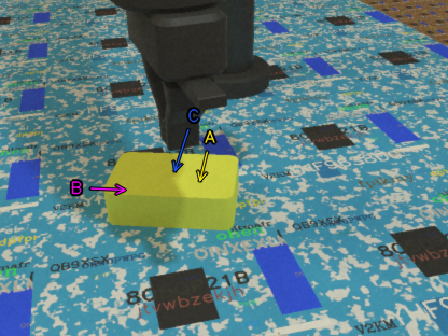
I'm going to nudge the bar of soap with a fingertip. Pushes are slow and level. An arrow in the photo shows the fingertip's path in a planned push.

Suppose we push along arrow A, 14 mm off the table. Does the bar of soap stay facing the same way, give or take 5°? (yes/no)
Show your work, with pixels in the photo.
The push goes from (207, 151) to (200, 180).
In the photo, it goes mostly down.
The center of mass is at (174, 189).
The push's line passes right of the center of mass.
Pushing down, right of the center of mass, turns it clockwise.
Answer: no
